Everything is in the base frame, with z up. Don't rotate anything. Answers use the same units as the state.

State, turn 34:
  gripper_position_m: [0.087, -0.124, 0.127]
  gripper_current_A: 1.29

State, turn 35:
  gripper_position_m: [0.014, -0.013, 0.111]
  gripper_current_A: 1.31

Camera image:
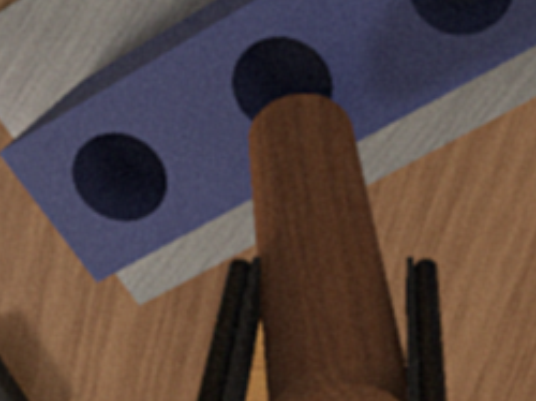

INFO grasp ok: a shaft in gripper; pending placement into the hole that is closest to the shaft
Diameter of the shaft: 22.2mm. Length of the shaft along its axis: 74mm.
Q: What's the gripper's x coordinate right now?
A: 0.014
